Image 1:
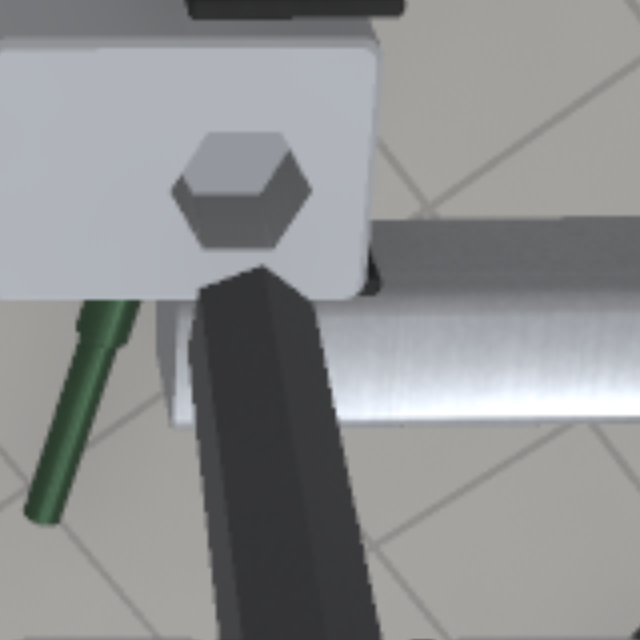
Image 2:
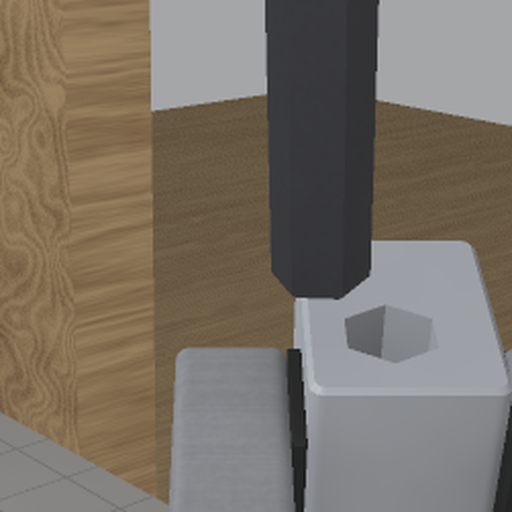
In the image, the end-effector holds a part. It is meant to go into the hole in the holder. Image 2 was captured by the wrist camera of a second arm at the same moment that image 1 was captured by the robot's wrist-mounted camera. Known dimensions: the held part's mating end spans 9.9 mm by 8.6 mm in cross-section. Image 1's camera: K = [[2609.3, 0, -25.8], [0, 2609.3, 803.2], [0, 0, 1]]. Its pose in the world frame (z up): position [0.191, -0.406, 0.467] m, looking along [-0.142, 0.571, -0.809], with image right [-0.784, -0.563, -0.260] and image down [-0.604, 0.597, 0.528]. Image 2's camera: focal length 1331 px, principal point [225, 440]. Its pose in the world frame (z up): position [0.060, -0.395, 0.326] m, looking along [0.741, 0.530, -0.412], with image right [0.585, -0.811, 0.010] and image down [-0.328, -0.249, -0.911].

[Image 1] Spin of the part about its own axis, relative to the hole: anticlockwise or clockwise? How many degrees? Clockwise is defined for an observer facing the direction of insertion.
Anticlockwise, 22°
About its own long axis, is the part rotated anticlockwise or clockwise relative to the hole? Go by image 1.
Anticlockwise
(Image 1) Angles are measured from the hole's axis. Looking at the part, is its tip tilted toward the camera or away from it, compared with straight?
toward
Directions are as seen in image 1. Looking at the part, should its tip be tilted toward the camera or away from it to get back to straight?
away
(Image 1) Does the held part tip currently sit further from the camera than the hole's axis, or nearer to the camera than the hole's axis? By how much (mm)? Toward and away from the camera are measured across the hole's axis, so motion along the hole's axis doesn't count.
Further, 7 mm
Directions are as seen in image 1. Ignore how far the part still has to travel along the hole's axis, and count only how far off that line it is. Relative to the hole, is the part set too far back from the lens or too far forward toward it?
Too far back from the lens, 7 mm.
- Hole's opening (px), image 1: [241, 191]
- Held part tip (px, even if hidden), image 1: [249, 322]
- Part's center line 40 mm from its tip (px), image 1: [293, 606]
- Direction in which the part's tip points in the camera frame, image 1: [0.02, -0.59, 0.81]
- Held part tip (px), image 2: [320, 278]
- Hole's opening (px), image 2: [390, 333]
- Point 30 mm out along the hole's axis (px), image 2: [417, 54]
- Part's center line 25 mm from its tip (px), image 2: [321, 35]
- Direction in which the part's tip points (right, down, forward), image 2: [0.04, 0.78, 0.62]
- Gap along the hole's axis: 7 mm
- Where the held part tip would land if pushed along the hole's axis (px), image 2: [317, 335]
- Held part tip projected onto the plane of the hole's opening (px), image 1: [242, 286]
